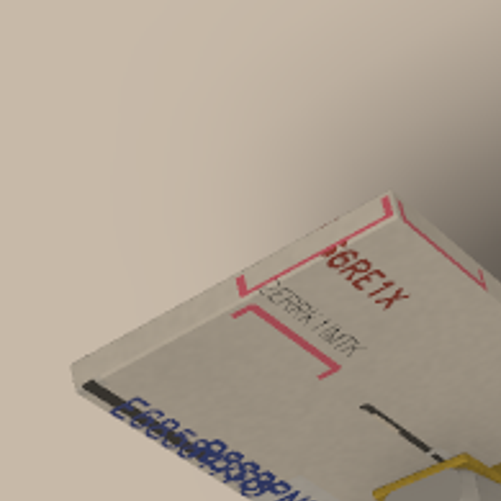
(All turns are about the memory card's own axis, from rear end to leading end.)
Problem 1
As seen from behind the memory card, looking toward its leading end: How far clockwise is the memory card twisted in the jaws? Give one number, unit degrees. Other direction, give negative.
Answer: +5.4
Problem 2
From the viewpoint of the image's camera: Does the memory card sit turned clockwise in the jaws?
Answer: No
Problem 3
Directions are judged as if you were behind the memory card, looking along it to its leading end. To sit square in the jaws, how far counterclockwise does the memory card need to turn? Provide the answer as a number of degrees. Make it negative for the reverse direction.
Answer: +5.4
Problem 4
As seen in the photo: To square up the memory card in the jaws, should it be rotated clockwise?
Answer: Yes
